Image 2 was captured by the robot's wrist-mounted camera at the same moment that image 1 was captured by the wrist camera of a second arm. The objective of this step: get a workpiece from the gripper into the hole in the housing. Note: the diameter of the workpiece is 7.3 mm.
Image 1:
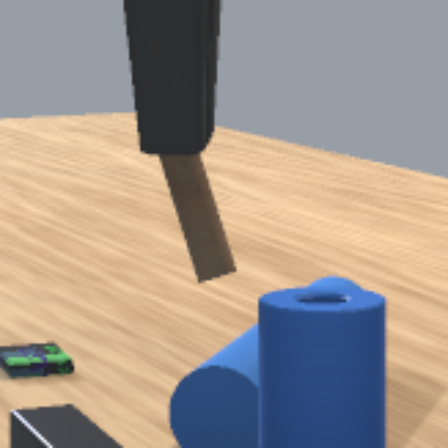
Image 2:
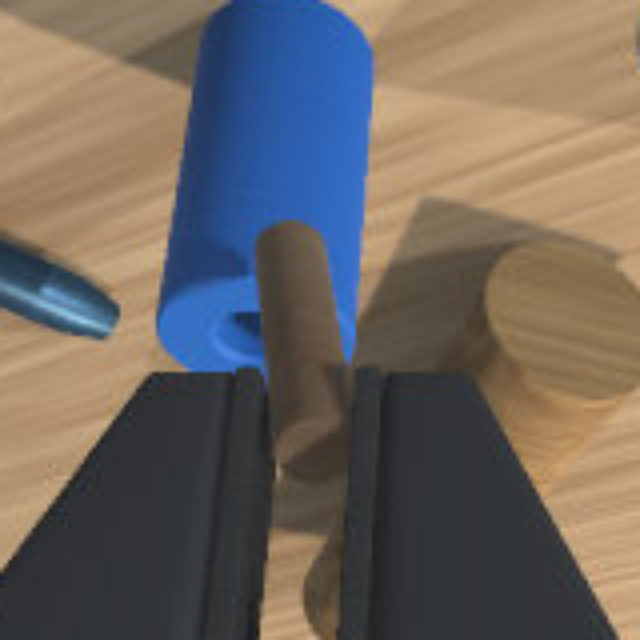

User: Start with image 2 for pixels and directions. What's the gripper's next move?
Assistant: Swing the workpiece's back end 7.1 deg to the left and 20.0 deg away from the viewer, pivoting on its tip. Shift the workpiece 3 mm to the left and 20 mm away from the viewer. Then guide it straight in.
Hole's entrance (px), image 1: (322, 298)
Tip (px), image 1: (217, 276)
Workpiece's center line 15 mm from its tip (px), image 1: (192, 197)
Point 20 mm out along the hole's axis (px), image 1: (321, 185)
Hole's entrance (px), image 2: (255, 339)
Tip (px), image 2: (289, 251)
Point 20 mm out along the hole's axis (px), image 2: (238, 491)
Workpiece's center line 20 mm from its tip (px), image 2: (306, 368)
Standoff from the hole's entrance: 3 mm
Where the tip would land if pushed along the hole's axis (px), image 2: (292, 232)
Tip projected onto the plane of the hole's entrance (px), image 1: (217, 290)
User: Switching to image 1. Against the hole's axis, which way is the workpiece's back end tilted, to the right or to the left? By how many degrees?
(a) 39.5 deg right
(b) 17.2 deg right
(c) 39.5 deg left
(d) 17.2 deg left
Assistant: d
